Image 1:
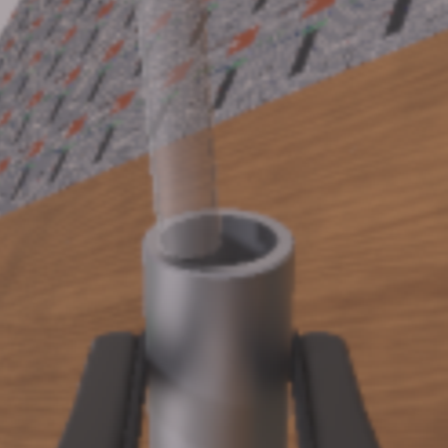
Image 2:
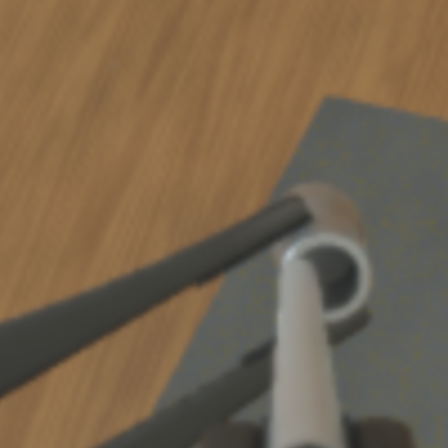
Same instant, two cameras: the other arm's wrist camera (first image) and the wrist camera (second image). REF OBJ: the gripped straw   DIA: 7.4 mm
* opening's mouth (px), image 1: (219, 239)
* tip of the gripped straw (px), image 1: (190, 244)
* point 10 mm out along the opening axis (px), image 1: (219, 163)
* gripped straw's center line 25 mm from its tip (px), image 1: (173, 38)
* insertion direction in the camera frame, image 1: [0.00, 0.89, 0.45]
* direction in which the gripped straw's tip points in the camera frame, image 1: [0.06, 0.90, 0.43]
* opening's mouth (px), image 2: (326, 278)
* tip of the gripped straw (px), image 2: (299, 276)
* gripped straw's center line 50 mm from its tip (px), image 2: (300, 313)
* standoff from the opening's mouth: 1.6 mm
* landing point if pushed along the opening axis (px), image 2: (298, 275)
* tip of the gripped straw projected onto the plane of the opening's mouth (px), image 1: (190, 256)
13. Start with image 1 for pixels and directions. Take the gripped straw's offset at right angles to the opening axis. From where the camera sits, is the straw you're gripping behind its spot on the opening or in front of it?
In front
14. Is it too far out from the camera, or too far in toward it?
Too far in toward the camera, 4.6 mm.
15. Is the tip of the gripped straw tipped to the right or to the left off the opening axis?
right
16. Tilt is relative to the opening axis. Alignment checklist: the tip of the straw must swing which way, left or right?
left
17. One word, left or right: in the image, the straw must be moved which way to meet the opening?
right
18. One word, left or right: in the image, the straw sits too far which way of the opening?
left
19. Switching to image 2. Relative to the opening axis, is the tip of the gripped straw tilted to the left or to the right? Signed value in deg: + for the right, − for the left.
1
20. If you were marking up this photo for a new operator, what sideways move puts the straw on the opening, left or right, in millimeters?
Right, 5.8 mm
